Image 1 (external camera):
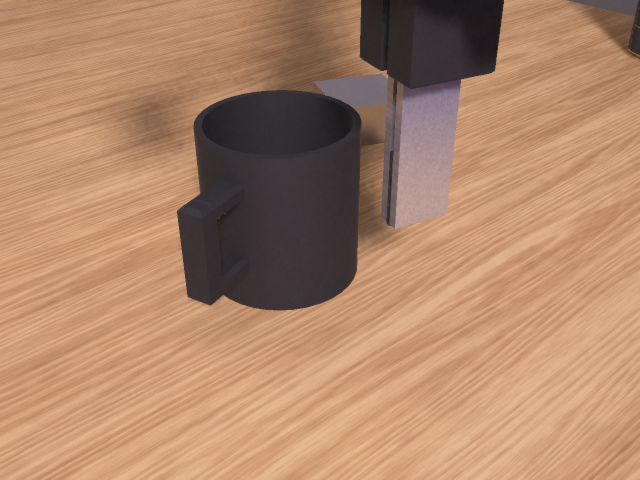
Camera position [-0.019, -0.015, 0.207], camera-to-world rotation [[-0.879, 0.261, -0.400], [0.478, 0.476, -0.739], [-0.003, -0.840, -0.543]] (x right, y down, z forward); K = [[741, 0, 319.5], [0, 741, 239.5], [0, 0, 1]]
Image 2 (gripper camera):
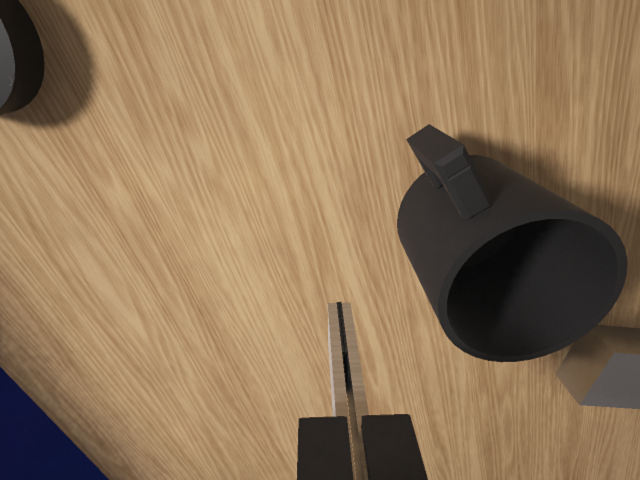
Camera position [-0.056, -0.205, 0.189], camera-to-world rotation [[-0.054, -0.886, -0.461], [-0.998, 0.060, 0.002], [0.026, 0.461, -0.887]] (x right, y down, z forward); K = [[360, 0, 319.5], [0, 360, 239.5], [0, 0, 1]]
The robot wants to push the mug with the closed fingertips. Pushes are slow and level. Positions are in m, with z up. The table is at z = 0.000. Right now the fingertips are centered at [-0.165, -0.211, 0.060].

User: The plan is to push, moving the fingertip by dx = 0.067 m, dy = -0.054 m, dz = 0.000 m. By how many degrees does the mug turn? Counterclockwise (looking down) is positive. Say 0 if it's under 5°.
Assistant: -19

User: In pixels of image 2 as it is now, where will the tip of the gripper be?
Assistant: [477, 172]

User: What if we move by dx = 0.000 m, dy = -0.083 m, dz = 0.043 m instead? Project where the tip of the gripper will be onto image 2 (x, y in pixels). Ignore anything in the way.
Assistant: [582, 388]

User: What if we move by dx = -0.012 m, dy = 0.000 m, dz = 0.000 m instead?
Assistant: [339, 341]

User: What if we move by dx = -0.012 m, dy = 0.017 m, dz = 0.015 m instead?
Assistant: [303, 368]

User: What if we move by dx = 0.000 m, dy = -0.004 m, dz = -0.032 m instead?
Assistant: [342, 281]

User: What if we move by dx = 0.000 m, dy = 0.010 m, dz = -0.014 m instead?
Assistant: [315, 304]

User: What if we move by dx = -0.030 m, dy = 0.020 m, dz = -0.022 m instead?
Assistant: [302, 339]
